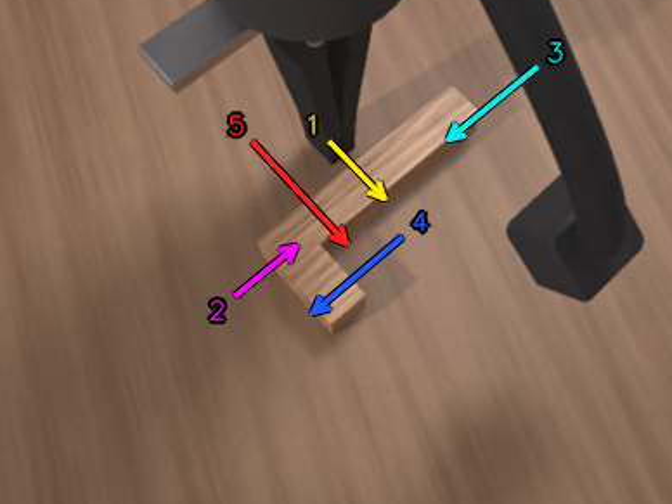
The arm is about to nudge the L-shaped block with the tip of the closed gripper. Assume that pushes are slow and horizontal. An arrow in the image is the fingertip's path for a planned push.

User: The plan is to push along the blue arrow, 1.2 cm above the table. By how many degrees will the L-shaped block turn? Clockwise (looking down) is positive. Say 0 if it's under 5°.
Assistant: 9
